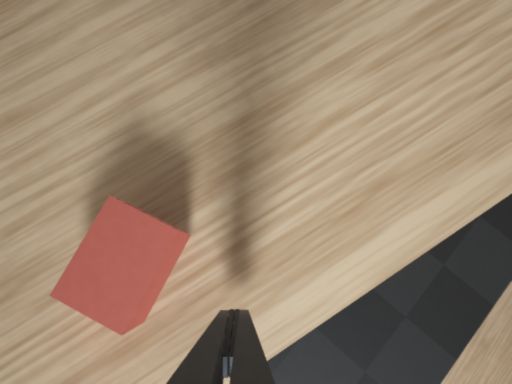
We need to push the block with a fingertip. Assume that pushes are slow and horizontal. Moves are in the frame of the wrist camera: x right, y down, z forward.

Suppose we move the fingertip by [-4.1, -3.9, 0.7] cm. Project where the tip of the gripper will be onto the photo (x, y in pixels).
[156, 236]

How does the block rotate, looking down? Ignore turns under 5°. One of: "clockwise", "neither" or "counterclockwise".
counterclockwise

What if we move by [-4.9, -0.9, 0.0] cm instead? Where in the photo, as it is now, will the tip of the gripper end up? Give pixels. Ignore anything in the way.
[135, 300]

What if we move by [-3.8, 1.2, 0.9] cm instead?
[162, 334]
